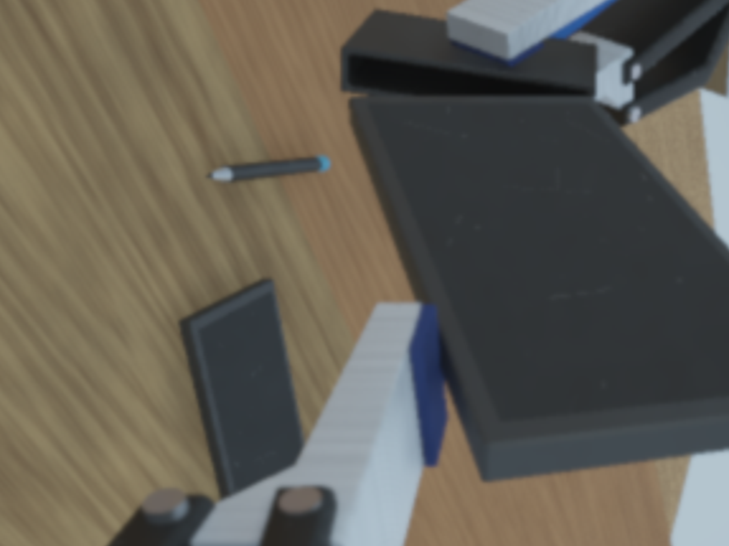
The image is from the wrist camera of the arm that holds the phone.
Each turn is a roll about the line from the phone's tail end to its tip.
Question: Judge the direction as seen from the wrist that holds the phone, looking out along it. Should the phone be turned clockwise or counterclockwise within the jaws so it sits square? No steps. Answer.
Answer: Counterclockwise

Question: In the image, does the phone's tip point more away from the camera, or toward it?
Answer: Away

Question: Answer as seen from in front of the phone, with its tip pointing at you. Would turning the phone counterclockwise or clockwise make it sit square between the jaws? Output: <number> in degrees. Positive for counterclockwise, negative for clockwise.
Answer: -7.6
